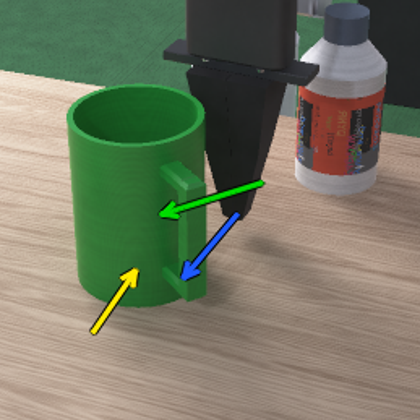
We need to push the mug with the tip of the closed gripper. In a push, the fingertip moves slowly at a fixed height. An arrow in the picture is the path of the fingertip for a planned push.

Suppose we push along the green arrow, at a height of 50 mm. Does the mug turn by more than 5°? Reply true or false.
true
